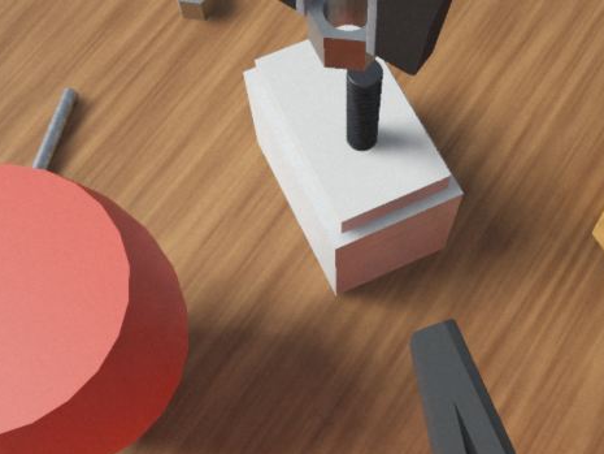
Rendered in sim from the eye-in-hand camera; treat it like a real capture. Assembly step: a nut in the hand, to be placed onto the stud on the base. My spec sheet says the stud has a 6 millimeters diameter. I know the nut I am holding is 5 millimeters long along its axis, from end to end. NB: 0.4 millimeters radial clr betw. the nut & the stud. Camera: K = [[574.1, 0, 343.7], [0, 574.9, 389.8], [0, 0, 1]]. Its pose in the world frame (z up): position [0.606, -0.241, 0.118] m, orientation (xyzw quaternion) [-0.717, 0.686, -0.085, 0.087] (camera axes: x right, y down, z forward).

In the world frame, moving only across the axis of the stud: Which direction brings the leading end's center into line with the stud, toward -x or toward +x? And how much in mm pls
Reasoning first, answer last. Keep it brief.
Move to the right ≈ 2.7 mm, along [0.01, -1.00, 0.00]
Move further from the camera ≈ 4.3 mm, along [1.00, 0.01, 0.00]
x: 2.7 × 0.01 + 4.3 × 1.0 = 4.3 mm
So: +x, 4.3 mm
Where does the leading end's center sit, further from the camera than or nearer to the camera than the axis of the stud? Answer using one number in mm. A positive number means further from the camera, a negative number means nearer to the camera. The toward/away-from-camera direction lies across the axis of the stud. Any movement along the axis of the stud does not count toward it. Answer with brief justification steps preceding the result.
Leading end at (347, 43), stud at (364, 70)
Gap along the axis ≈ 9.4 mm
Pushed straight on, it lands at (347, 93)
Its miss has a component of 22.9 px nearer to the camera
Scale that way ≈ 5.35 px/mm
Offset = 22.9 / 5.35 = 4.3 mm
So: -4.3
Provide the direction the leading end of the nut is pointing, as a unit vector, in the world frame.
[-0.04, 0.01, -1.00]
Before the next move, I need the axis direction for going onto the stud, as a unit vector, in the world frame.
[0.00, 0.00, -1.00]
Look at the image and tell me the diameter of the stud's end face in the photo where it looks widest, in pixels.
37 px
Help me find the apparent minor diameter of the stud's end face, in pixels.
30 px
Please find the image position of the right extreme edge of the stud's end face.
(383, 71)
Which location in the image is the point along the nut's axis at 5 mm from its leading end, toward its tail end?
(348, 11)
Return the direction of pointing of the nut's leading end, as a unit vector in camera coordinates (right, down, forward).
[-0.01, 0.28, 0.96]
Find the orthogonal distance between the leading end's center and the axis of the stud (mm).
5.1 mm
